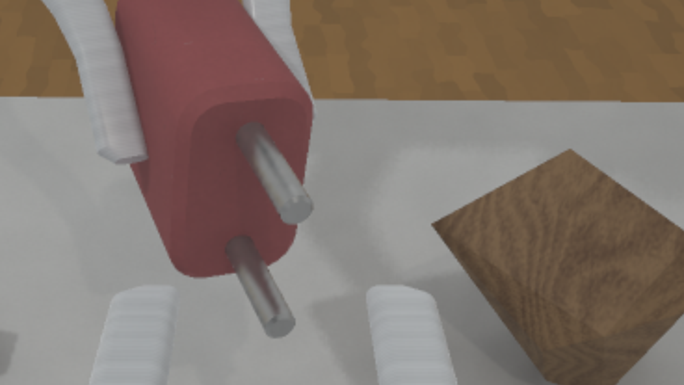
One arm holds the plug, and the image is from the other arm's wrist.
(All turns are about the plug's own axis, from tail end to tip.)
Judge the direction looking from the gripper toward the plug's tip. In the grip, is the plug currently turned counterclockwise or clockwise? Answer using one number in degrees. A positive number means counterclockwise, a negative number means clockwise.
4
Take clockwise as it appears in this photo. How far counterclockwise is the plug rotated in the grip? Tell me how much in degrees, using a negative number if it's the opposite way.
-4
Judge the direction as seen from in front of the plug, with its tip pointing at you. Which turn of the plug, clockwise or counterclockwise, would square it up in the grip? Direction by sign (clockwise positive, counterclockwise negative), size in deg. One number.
-4
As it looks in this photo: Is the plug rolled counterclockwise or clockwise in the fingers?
Clockwise
